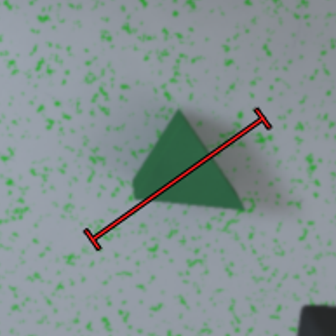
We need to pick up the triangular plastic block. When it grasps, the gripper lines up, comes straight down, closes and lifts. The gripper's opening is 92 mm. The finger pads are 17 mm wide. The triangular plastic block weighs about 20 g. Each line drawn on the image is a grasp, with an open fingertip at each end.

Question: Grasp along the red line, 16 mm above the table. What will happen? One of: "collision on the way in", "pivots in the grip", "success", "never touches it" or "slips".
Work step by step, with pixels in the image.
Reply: Open fingertips: [92, 239] and [262, 118]
Way in: clear.
The fingers overlap it by 9 mm from their tips.
Width at the pads: 36 mm
Once gripped, the pads press on it about 5° from head-on.
Weight: about 20 g
Center of mass: [185, 168], 4 mm horizontally from the middle of where it's gripped
The pads can hold that.
Answer: success
